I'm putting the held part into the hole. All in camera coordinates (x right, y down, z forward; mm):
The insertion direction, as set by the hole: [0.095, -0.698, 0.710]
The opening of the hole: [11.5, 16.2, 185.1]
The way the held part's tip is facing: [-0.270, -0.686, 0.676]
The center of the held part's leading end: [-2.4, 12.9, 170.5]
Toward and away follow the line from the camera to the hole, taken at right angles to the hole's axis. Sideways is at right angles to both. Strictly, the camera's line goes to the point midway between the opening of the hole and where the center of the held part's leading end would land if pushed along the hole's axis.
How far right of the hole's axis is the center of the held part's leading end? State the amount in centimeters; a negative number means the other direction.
-1.36

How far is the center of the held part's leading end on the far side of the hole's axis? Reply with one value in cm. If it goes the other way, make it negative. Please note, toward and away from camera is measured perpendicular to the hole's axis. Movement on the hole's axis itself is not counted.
-1.20

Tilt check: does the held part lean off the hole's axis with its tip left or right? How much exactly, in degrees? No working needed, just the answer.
left, 21°
